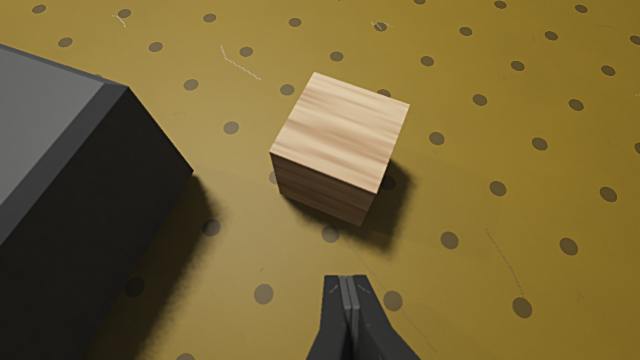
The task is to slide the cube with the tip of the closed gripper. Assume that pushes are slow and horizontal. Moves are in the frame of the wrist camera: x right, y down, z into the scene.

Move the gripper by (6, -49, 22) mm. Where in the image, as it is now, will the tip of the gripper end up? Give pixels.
(356, 152)

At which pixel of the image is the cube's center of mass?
(338, 153)

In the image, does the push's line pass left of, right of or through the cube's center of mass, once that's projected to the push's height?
Right of it

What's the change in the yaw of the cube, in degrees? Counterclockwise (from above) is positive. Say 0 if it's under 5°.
45
